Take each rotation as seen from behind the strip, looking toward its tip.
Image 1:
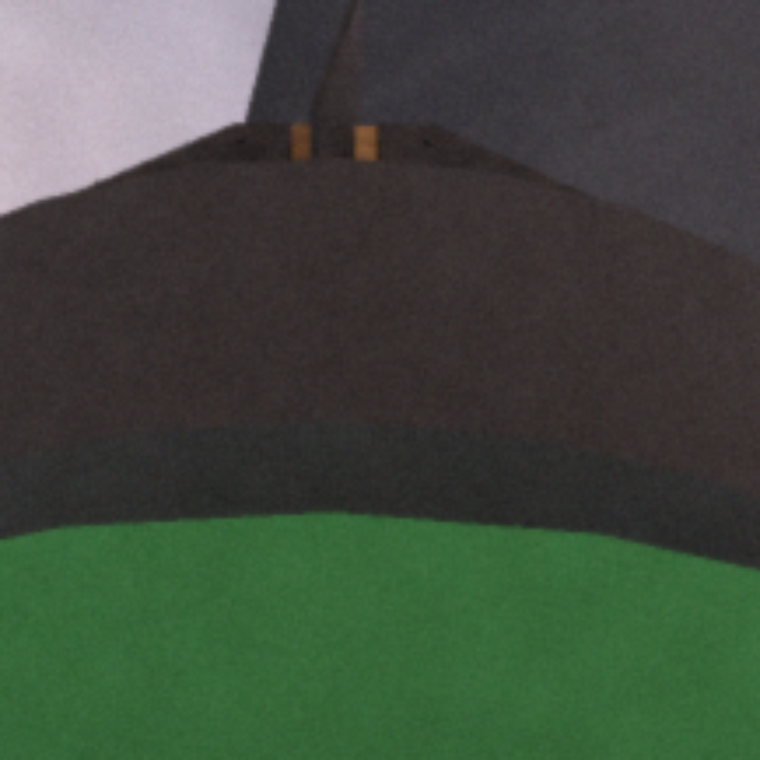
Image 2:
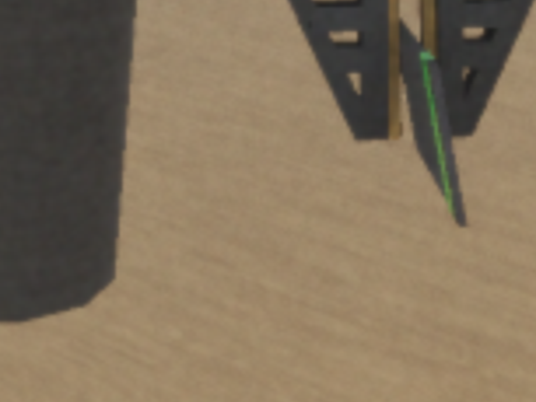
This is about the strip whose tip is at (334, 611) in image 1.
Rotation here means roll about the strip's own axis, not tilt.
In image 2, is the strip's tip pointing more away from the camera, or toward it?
Toward
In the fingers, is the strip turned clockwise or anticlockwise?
Clockwise
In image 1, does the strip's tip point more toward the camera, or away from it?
Away
